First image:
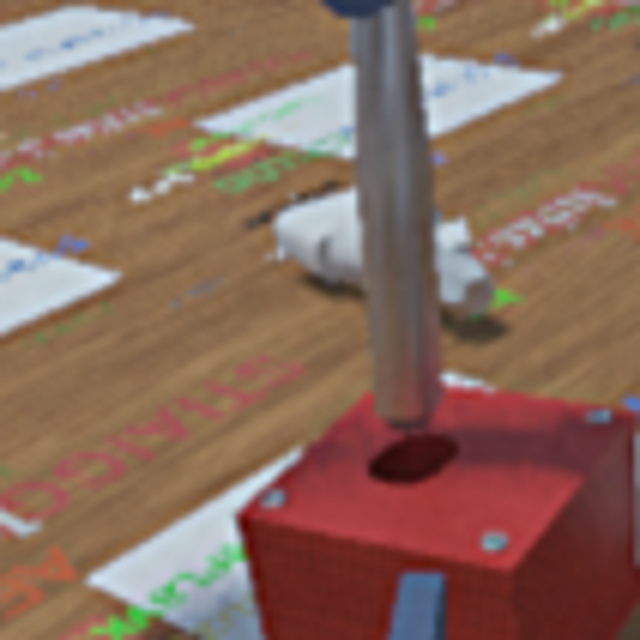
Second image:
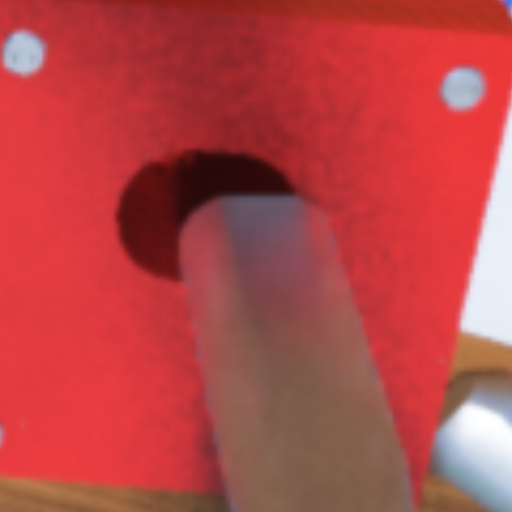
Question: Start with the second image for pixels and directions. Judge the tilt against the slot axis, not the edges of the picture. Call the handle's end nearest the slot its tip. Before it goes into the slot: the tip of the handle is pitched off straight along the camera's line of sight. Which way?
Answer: Toward the lens
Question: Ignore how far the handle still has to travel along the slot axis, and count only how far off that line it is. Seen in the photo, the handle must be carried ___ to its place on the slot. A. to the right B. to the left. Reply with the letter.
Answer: B
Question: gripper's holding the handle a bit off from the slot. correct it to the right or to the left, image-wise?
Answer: to the left
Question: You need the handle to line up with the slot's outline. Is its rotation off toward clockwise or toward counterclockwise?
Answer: It's off toward counterclockwise.
